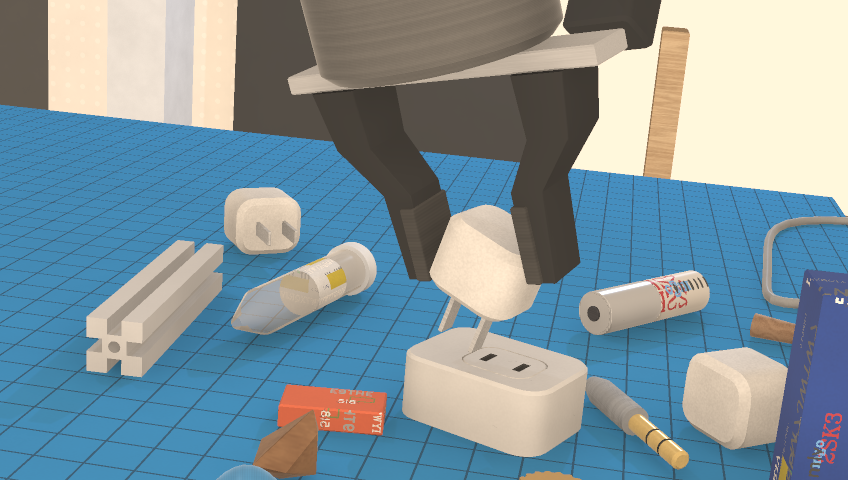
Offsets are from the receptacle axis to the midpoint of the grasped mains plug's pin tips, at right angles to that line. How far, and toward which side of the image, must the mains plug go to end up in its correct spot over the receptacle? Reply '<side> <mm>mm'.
right 16mm
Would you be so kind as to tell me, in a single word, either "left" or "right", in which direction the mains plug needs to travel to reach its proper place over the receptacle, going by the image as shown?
right
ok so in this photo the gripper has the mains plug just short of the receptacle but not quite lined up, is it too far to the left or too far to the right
too far to the left
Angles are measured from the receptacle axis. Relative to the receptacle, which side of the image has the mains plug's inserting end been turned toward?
Left
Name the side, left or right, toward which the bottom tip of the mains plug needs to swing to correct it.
right
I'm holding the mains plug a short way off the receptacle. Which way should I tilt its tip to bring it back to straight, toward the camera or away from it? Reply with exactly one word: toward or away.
toward
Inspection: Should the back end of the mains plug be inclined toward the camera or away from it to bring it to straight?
The back end should be inclined 11.4° away from the camera.
